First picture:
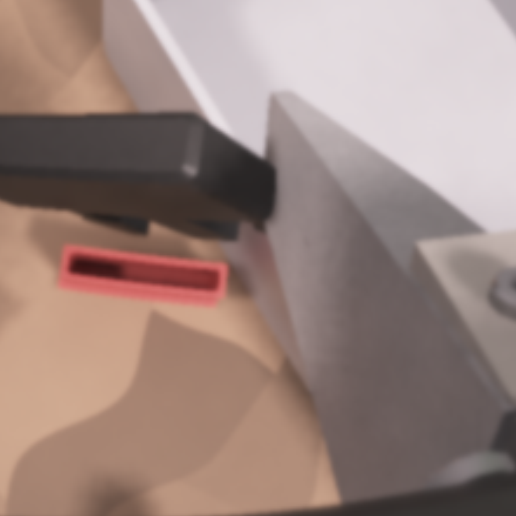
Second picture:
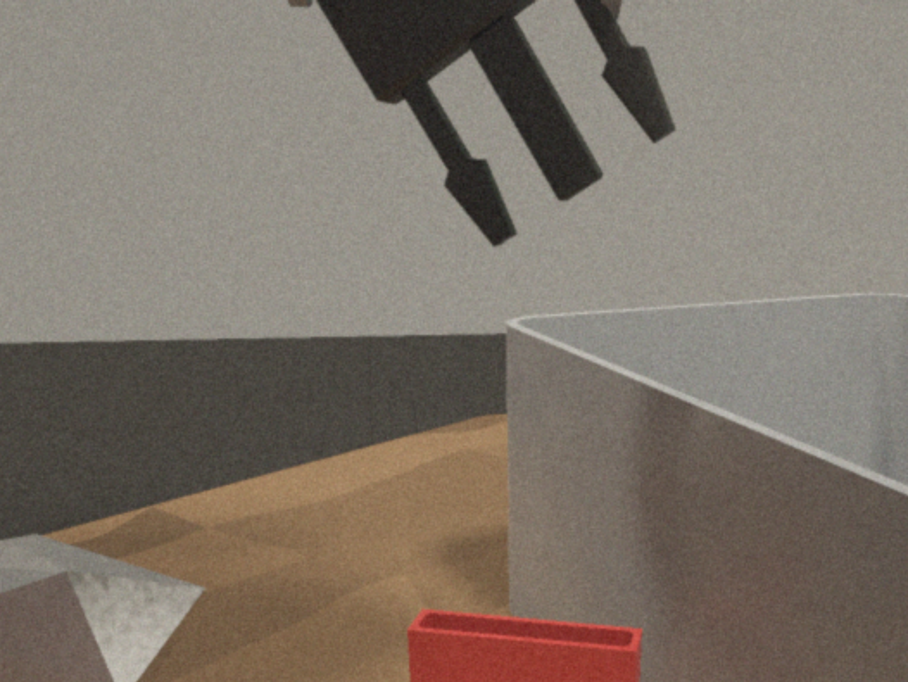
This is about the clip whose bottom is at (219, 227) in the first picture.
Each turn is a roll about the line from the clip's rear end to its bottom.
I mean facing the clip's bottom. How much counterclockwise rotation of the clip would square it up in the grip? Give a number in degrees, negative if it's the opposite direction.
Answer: -12

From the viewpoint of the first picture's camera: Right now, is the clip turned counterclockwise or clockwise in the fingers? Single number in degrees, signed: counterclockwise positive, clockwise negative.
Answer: -12
